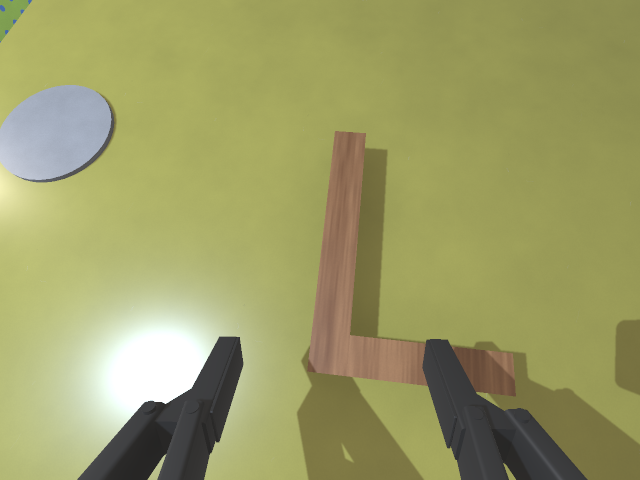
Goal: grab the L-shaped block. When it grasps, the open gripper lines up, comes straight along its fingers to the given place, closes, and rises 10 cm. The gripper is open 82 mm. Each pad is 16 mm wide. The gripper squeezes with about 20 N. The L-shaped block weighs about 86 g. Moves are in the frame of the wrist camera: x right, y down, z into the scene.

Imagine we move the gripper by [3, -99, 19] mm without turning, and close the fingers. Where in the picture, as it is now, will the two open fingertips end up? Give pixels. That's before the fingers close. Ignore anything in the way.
[256, 145] and [419, 144]

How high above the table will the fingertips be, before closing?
75 mm

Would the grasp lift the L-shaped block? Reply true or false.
false

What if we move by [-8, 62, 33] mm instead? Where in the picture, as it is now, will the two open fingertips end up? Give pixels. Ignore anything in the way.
[241, 444] and [391, 447]

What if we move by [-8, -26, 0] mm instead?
[224, 293] and [406, 295]
